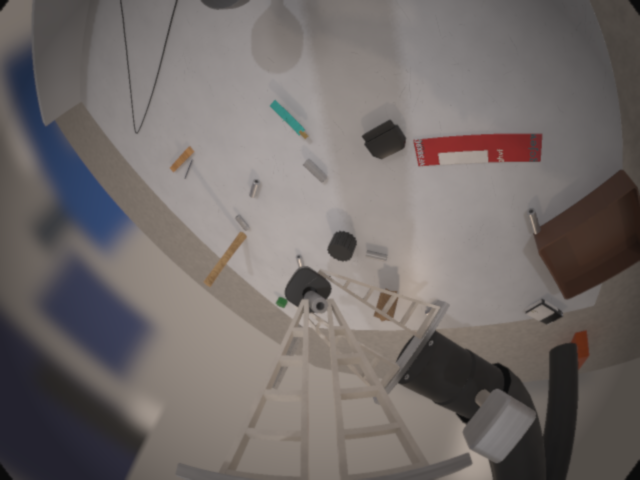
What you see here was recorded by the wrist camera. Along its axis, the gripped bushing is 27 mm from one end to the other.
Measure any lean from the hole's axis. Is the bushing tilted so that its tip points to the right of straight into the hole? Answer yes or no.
no
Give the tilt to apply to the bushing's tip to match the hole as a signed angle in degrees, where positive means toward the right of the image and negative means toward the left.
+9°
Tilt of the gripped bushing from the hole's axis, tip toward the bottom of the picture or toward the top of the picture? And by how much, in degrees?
Down, 1°
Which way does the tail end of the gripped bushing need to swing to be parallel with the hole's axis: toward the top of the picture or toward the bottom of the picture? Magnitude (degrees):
Down, 1°
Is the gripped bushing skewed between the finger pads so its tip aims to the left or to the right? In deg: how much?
Left, 13°
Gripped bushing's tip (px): (311,298)
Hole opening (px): (309,294)
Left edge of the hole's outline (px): (302,294)
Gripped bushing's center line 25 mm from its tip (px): (319,305)
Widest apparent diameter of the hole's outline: 15 px
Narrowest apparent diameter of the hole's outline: 15 px
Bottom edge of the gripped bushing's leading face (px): (311,304)
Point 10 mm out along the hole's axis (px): (310,296)
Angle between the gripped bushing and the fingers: 33°
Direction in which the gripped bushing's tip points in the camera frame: [-0.23, 0.07, 0.97]
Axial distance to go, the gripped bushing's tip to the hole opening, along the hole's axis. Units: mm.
Hard to tell when looking along the axis: about 3 to 23 mm. A look from the side would help.
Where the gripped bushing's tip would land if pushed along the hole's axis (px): (310,295)
